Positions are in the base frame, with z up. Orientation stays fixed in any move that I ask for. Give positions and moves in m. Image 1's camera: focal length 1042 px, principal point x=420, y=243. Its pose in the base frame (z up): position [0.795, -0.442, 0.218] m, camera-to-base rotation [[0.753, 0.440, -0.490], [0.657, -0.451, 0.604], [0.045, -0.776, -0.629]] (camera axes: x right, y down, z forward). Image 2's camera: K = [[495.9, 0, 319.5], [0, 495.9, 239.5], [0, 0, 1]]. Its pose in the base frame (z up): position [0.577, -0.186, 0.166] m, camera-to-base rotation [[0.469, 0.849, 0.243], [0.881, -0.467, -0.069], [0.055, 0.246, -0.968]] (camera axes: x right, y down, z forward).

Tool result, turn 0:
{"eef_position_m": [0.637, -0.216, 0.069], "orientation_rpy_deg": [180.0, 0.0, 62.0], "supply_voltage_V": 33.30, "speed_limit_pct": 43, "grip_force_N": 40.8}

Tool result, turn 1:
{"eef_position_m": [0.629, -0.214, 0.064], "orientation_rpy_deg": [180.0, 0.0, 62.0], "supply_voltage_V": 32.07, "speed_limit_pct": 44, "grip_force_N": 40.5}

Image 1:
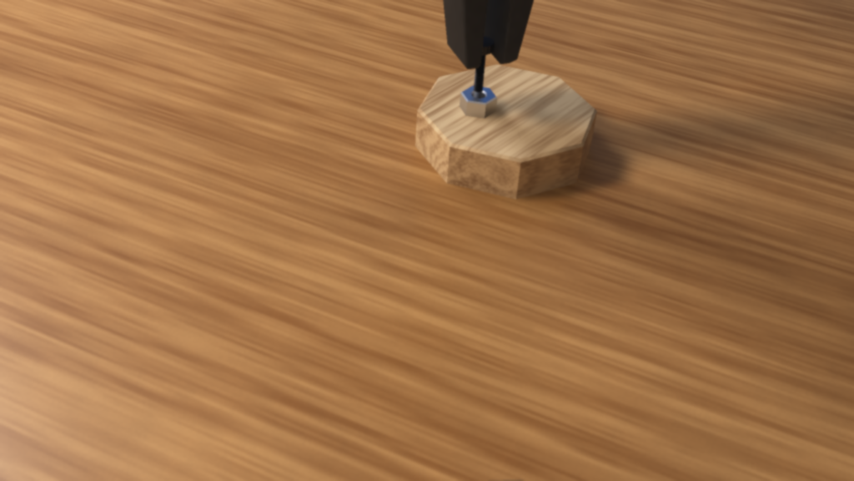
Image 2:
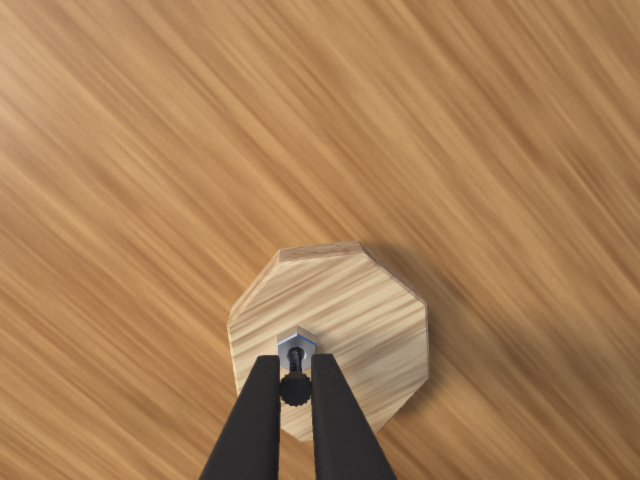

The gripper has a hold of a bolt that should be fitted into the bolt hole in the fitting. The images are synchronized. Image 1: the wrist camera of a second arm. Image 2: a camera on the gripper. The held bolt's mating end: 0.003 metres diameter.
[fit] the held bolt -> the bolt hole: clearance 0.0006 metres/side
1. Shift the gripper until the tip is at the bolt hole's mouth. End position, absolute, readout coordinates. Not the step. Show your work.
Now at [0.629, -0.214, 0.064]
Move by [0.000, 0.000, -0.001]
x: 0.629 + 0.000 = 0.629
y: -0.214 + 0.000 = -0.214
z: 0.064 - 0.001 = 0.063
=> [0.629, -0.214, 0.063]

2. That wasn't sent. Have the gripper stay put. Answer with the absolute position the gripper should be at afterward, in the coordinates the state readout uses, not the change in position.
[0.629, -0.214, 0.064]

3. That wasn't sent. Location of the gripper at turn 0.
[0.637, -0.216, 0.069]
